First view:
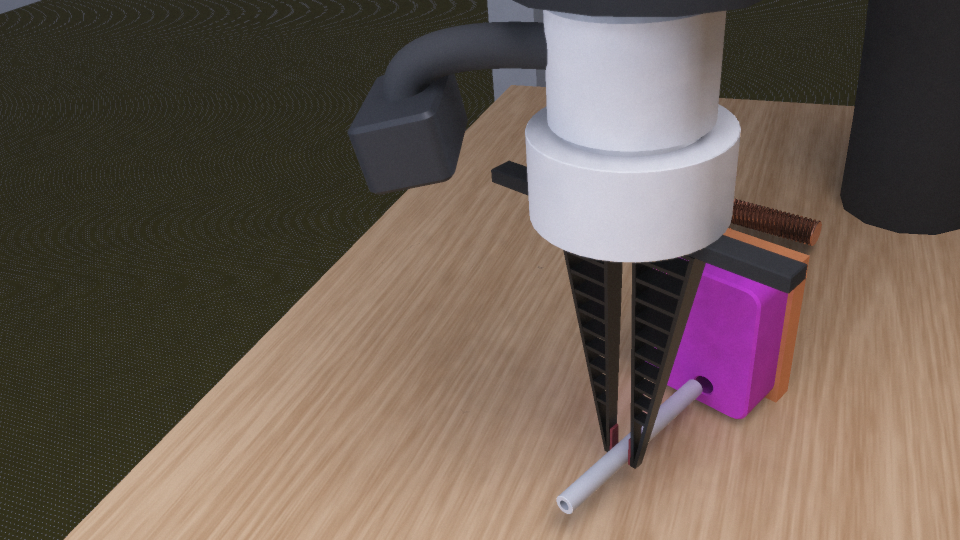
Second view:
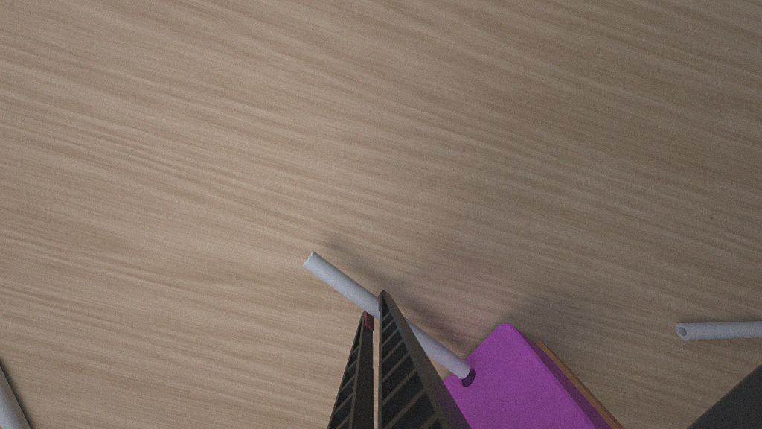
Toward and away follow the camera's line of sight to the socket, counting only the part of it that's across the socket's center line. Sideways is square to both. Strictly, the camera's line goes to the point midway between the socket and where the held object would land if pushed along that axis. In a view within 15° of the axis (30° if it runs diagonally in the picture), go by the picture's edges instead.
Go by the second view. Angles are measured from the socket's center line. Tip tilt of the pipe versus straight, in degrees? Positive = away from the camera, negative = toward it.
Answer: +2°
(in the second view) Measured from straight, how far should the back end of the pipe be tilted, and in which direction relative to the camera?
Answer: 2°, away from the camera
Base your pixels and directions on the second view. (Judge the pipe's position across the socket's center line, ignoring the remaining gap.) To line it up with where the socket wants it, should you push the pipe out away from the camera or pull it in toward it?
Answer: Push out
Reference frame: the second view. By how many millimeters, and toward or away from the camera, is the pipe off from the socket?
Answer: 2 mm toward the camera.
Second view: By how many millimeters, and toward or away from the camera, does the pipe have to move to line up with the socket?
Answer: 2 mm away from the camera.
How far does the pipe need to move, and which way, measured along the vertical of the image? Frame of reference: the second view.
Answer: 1 mm toward the bottom
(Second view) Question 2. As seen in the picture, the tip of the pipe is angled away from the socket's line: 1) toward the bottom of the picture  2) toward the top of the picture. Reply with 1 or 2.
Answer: 2
